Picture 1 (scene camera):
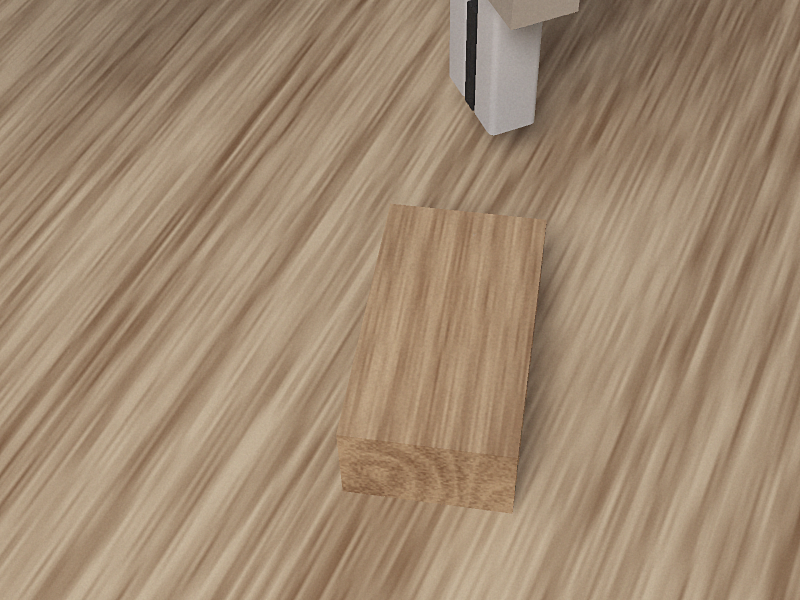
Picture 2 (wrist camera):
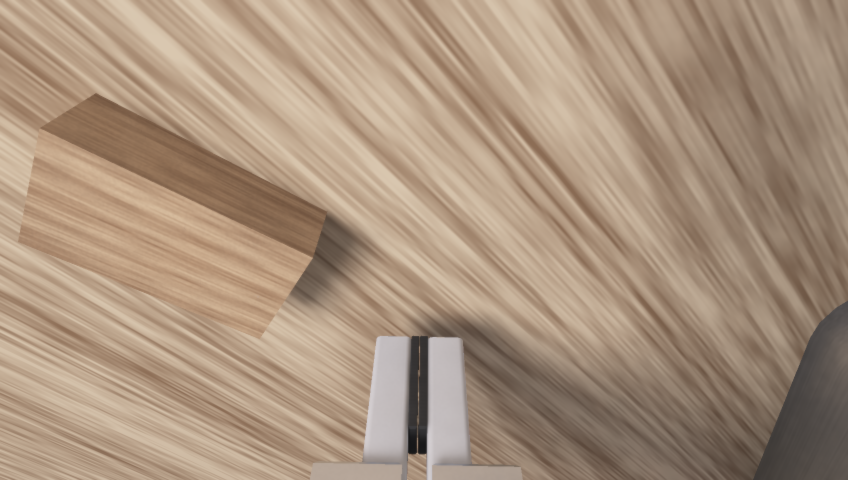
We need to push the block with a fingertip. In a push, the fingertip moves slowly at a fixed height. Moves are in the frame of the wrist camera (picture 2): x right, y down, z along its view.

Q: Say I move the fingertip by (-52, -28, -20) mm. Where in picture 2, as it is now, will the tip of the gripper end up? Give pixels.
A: (227, 263)

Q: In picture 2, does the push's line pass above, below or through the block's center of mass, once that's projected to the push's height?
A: Through it

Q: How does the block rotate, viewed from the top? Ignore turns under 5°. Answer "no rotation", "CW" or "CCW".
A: no rotation

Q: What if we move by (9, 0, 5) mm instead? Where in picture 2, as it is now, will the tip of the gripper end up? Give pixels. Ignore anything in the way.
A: (448, 345)

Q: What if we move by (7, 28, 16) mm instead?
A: (439, 419)

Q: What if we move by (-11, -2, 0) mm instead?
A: (384, 342)

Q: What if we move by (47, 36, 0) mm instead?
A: (568, 464)
